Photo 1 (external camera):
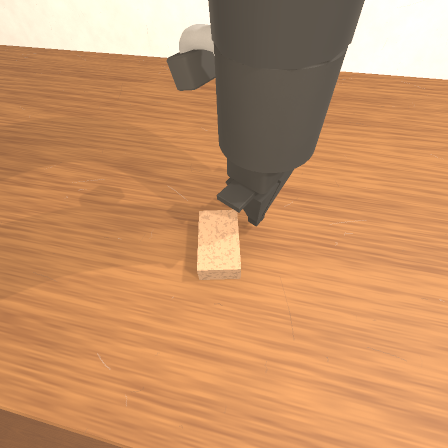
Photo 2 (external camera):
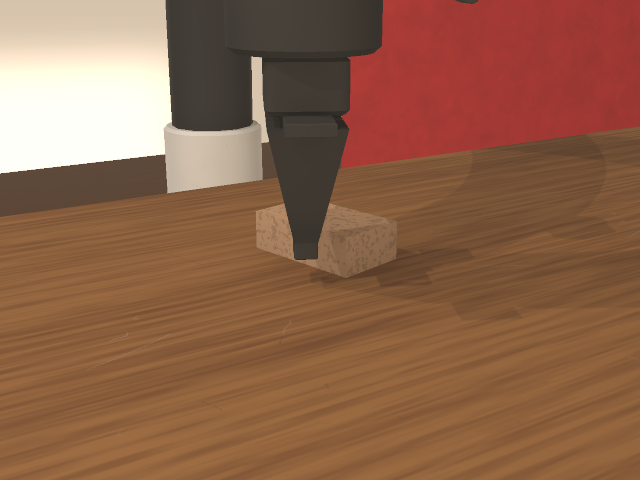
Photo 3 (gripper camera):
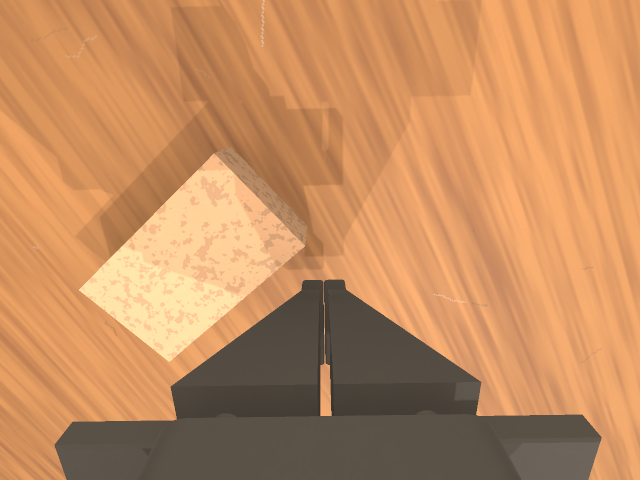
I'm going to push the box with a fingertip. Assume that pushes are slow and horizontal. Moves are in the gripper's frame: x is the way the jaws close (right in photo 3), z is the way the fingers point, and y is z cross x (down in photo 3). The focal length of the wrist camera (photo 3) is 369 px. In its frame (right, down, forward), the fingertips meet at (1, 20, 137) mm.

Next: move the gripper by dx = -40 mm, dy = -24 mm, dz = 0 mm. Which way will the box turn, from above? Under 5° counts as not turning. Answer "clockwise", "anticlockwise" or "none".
anticlockwise

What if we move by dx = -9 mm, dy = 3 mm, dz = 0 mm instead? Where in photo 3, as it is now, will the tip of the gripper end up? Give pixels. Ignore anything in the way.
(299, 300)
